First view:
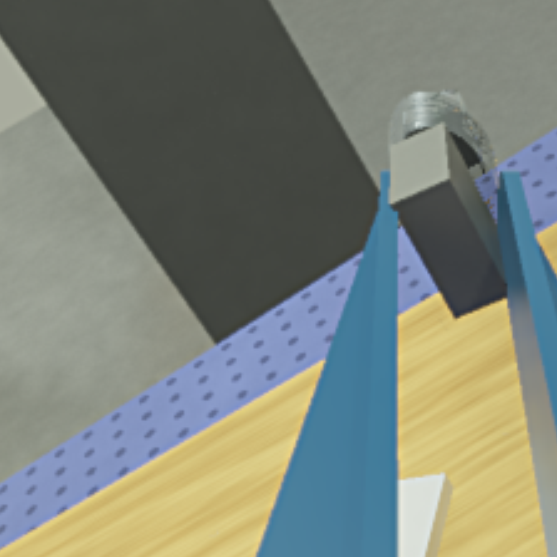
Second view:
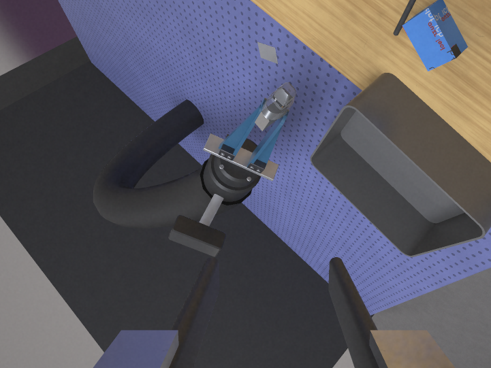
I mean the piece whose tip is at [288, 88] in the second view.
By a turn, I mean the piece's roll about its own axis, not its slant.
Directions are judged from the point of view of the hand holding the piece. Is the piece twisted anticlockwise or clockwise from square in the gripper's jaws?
anticlockwise
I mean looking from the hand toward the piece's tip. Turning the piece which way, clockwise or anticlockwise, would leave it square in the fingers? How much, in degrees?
26° clockwise
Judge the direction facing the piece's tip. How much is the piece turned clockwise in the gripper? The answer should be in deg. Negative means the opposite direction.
26
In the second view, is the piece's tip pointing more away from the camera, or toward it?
toward
